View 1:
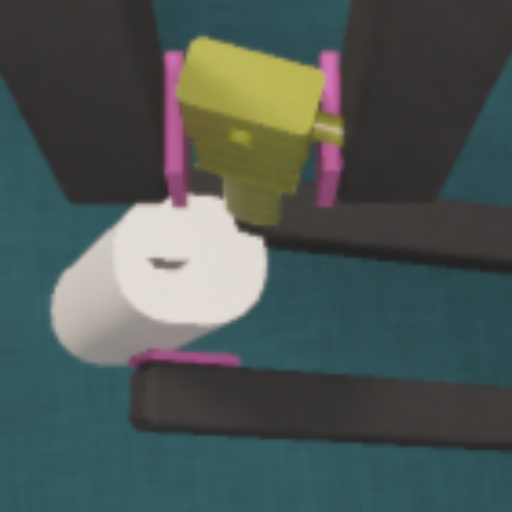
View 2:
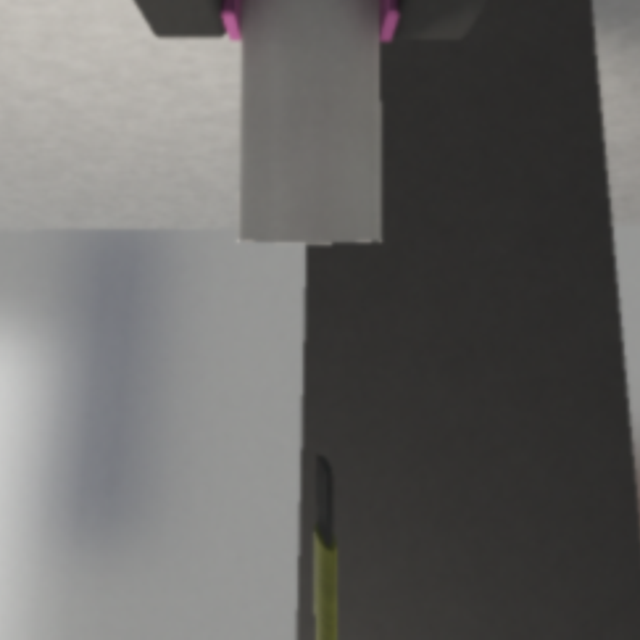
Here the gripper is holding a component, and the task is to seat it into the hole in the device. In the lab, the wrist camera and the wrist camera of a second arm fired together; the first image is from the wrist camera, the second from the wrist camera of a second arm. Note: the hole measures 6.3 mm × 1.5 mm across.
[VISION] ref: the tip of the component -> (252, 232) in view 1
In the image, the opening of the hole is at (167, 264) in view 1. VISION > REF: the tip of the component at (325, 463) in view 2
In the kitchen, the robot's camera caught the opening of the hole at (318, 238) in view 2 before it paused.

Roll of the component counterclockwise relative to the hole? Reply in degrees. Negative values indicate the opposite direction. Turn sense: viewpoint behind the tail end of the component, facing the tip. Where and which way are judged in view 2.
-16
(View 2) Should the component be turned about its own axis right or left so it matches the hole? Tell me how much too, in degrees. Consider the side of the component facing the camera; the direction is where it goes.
left, 16°
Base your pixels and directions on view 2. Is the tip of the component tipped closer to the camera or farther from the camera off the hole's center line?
closer
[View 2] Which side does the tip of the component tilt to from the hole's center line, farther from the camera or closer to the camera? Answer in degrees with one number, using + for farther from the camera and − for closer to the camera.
-18
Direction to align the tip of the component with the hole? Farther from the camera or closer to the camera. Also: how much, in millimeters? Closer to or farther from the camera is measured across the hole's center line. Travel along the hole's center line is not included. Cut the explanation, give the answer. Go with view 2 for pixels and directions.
farther, 3.5 mm
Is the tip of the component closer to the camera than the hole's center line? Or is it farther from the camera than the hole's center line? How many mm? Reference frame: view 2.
closer, 3.5 mm
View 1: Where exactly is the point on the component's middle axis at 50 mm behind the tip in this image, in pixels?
(251, 115)
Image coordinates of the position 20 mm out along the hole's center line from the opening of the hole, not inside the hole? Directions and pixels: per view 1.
(207, 235)
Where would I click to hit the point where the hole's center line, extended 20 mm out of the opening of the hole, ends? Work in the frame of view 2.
(318, 394)
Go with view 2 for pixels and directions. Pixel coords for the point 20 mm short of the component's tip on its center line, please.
(325, 608)
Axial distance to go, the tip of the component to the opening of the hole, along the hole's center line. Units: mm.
27.7 mm
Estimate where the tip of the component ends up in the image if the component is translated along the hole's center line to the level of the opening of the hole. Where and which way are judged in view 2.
(325, 239)
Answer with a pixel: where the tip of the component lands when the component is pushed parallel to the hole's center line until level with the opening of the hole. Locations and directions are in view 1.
(192, 272)
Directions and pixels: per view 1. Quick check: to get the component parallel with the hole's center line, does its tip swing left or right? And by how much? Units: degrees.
left, 18°
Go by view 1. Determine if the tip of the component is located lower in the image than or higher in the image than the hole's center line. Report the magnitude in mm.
lower, 0.9 mm
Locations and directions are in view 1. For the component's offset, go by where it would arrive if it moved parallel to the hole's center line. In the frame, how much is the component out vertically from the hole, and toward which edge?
0.9 mm, toward the bottom edge
